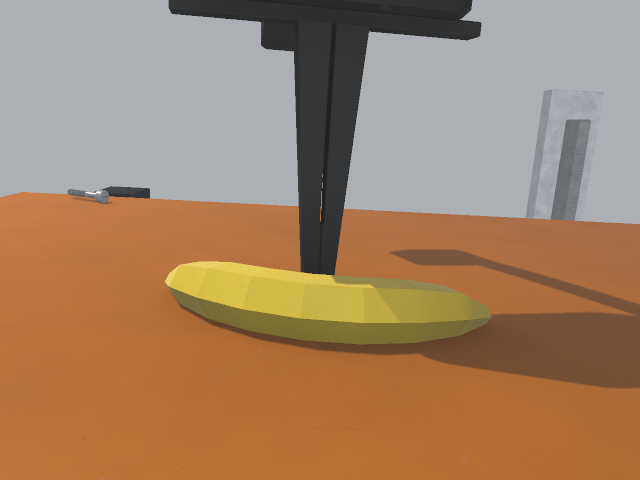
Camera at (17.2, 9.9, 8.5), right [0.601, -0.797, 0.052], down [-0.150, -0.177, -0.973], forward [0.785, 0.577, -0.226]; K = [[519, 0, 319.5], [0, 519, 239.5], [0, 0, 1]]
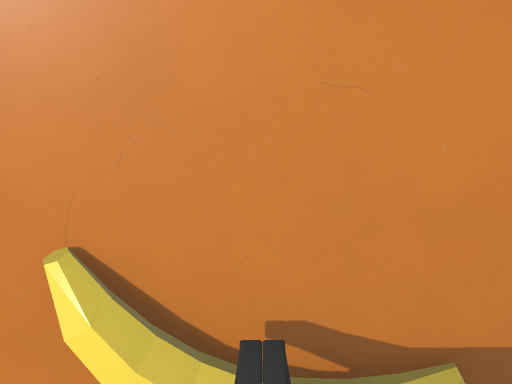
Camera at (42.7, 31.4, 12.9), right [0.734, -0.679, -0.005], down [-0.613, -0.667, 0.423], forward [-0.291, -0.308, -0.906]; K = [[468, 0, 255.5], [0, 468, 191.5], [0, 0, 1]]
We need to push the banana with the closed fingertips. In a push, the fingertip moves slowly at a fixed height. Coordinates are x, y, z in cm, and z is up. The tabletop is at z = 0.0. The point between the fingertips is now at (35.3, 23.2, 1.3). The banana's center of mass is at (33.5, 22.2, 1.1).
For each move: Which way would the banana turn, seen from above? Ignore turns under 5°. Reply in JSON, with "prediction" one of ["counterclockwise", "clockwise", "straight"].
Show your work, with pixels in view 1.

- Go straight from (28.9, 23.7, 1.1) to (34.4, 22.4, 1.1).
Center of mass: (311, 301)
Path: (200, 322) to (318, 294)
Looking along the push, its line passes 0.5 cm left of the center of mass.
Pushing on the left turns it clockwise.
Answer: {"prediction": "clockwise"}
